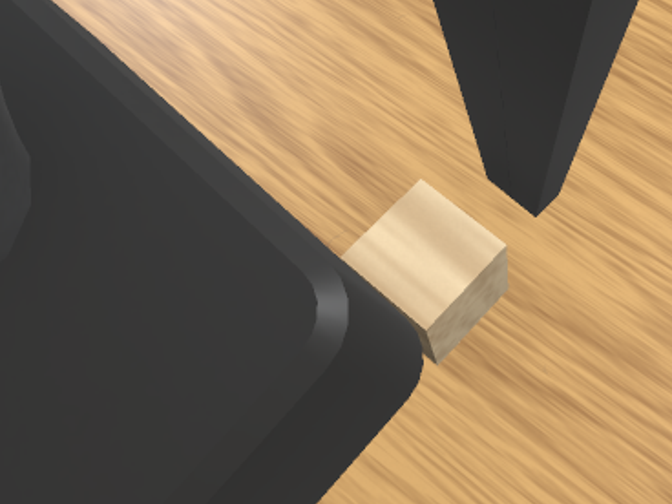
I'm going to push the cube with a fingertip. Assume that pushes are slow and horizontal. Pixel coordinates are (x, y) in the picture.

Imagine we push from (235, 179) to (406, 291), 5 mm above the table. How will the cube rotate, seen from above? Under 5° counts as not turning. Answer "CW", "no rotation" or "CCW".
CCW

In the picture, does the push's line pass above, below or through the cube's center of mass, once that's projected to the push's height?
Below it

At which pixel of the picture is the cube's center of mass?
(429, 274)

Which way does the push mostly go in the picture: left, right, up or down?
right
